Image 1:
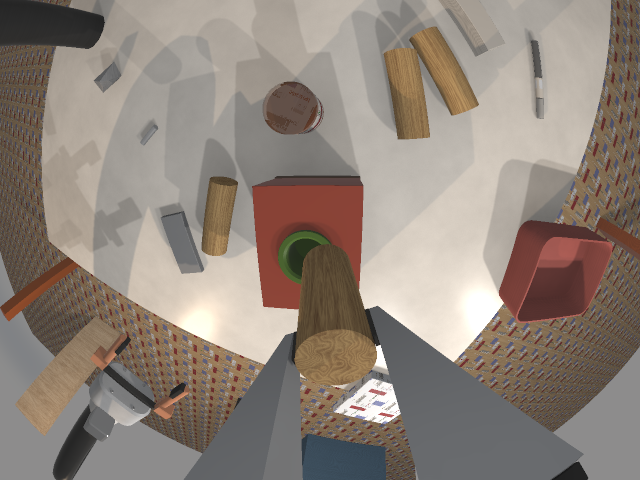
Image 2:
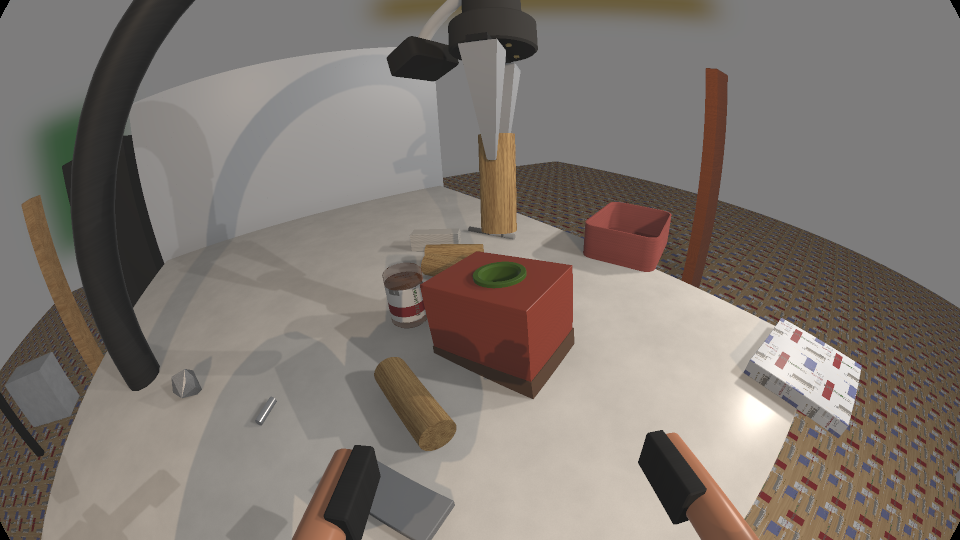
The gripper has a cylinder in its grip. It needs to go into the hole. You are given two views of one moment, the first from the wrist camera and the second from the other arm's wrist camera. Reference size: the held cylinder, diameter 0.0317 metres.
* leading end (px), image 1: [326, 266]
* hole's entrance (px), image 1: [306, 259]
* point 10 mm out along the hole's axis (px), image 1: [304, 264]
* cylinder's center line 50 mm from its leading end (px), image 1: [331, 309]
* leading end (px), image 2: [499, 230]
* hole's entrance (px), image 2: [499, 272]
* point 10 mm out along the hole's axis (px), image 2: [498, 261]
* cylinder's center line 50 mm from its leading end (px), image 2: [497, 174]
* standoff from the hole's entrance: 3.1 cm
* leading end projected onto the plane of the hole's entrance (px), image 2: [502, 262]
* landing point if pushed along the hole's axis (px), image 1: [330, 249]
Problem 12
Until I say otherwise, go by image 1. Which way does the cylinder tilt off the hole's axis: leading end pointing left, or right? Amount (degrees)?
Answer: left, 7°
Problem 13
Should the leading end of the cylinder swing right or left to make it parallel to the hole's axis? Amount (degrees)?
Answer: right, 7°
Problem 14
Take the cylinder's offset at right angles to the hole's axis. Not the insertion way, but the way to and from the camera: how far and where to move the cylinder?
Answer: 14 mm farther from the camera
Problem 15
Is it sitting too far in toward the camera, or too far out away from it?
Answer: Too far in toward the camera
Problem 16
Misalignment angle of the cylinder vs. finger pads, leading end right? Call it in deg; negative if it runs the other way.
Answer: 0
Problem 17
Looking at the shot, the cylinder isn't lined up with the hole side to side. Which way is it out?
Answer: Right
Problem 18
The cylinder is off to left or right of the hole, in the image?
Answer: Right
